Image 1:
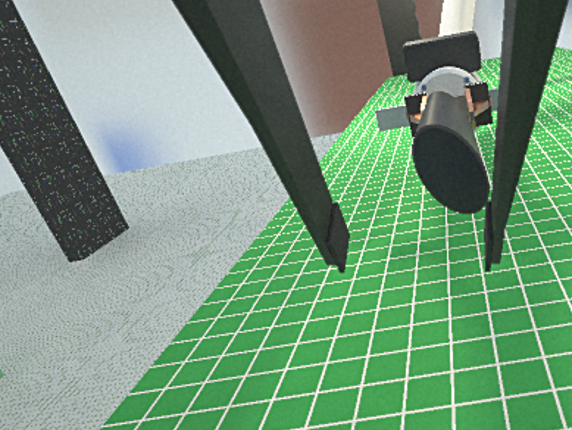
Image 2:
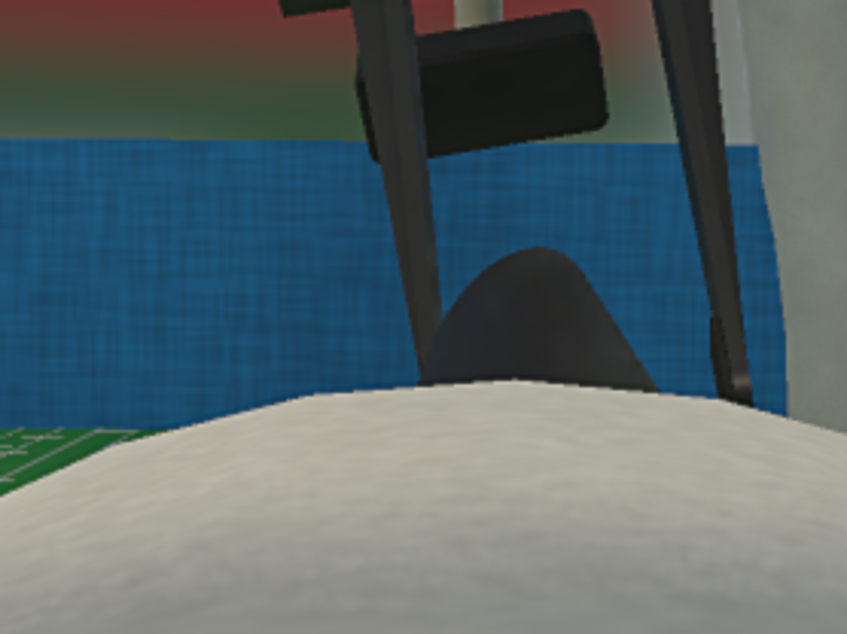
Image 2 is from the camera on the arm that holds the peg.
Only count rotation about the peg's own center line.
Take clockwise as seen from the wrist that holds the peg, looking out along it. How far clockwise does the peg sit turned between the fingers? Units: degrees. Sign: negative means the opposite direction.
+25
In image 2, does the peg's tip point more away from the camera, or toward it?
away
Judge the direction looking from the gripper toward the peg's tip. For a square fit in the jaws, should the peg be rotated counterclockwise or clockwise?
counterclockwise
